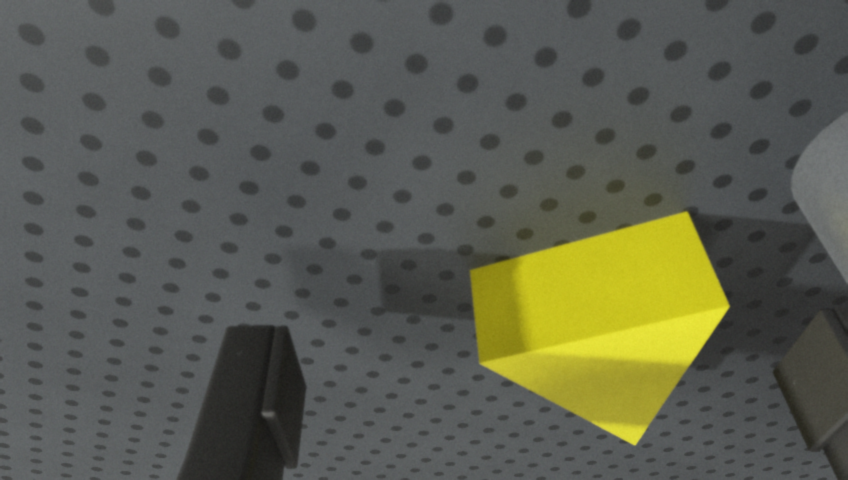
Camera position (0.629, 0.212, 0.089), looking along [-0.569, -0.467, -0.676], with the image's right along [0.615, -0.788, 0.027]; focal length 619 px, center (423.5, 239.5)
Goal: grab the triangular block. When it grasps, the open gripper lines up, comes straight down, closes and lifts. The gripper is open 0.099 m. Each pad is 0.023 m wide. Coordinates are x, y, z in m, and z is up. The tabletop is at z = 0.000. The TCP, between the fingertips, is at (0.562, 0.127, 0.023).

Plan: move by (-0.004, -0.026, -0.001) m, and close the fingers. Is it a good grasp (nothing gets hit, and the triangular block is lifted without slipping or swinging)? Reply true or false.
true
